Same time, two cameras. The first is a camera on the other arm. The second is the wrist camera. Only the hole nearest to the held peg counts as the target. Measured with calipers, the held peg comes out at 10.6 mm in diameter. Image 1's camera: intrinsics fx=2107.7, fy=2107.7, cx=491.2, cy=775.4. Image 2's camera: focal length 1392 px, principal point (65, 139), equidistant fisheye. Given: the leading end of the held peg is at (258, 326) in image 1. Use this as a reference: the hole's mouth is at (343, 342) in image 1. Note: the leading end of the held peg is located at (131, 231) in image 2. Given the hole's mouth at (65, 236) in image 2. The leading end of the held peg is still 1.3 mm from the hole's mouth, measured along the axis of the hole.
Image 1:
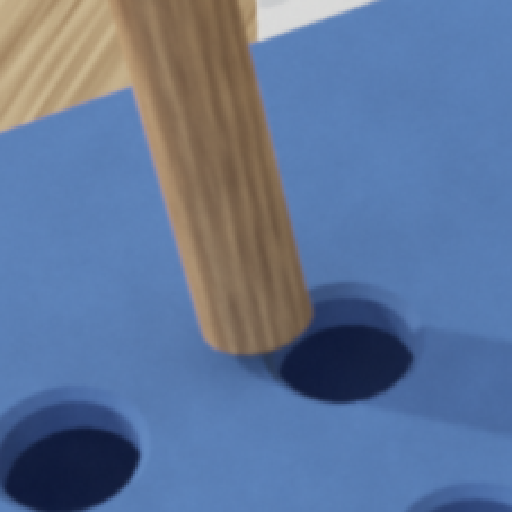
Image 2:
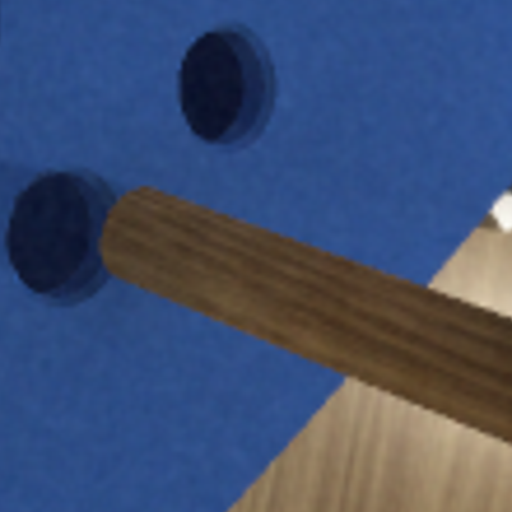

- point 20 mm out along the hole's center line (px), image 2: (183, 255)
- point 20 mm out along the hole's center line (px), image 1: (322, 182)
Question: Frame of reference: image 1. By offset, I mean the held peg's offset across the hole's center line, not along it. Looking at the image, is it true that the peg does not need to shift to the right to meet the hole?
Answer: No
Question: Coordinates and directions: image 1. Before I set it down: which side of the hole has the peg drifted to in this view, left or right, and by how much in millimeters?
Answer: Left, 7.7 millimeters
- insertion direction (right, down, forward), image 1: [0.03, 0.52, 0.85]
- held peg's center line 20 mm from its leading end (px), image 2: (270, 286)
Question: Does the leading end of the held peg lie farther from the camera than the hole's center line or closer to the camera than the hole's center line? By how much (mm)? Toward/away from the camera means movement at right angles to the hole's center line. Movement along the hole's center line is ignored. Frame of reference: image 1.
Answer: 2.3 mm farther
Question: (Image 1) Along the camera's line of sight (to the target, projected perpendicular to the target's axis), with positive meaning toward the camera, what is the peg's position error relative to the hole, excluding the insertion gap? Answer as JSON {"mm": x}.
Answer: {"mm": -2.3}
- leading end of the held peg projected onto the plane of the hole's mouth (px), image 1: (260, 335)
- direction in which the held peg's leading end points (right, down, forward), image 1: [0.14, 0.69, 0.71]
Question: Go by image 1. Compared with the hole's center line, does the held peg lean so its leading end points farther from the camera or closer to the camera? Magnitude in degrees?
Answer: 13 degrees closer
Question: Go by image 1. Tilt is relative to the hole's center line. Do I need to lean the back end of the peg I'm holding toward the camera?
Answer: Yes.
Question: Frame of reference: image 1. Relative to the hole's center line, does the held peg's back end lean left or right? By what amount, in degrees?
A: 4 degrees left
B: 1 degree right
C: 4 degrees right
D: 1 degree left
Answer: A
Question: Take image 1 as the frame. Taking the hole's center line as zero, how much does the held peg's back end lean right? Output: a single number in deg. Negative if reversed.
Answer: -4
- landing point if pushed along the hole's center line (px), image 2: (124, 230)
